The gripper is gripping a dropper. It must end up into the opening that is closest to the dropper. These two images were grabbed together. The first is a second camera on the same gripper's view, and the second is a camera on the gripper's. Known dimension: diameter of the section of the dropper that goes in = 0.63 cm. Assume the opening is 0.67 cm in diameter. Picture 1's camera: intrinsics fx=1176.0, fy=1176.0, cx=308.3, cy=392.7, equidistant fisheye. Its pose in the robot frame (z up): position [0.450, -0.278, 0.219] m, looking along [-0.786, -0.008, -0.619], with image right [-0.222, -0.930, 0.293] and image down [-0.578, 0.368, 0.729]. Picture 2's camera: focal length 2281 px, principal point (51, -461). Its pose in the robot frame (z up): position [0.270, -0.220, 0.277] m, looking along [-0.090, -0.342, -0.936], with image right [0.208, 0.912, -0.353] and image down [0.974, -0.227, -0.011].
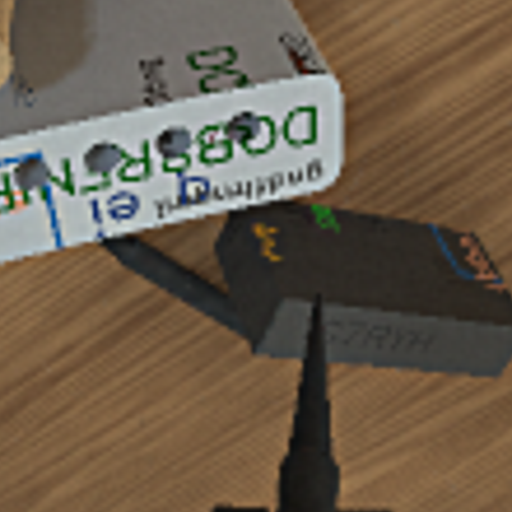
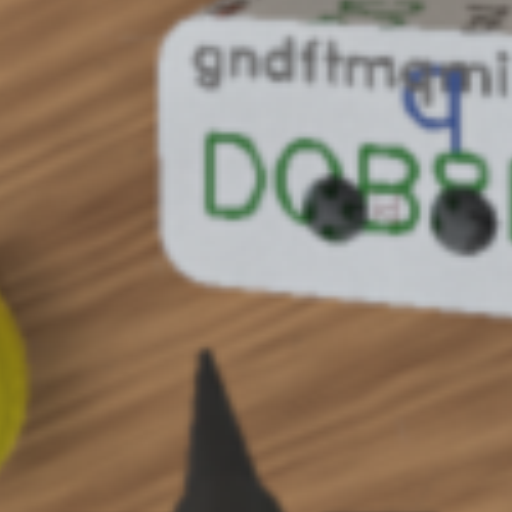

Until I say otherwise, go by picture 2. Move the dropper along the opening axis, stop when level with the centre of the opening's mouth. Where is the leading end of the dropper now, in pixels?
(335, 210)

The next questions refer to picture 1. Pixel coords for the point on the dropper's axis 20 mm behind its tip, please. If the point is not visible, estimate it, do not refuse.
(313, 397)

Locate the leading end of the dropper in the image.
(318, 296)

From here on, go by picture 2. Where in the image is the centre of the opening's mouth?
(335, 209)

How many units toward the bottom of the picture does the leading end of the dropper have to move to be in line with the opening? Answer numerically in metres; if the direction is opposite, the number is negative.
-0.0001

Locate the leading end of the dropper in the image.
(205, 356)

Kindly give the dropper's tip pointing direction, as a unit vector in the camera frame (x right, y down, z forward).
[0.02, 0.00, 1.00]

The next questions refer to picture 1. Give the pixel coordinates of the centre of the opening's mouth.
(243, 127)

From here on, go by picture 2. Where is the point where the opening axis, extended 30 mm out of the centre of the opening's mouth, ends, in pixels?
(252, 301)

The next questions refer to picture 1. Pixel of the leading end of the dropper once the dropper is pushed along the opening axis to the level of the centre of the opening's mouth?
(243, 127)

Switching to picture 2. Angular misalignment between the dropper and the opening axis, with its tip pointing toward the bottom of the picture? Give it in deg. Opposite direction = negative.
-1

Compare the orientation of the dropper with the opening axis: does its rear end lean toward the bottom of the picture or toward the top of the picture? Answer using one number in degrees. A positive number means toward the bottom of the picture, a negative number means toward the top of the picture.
+1

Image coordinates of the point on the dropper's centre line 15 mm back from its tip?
(214, 429)

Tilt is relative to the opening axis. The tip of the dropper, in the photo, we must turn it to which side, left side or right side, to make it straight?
right

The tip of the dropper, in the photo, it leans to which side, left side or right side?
left

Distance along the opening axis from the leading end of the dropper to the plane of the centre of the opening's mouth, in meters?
0.0442 m

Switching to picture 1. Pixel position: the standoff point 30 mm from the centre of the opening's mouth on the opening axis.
(291, 236)
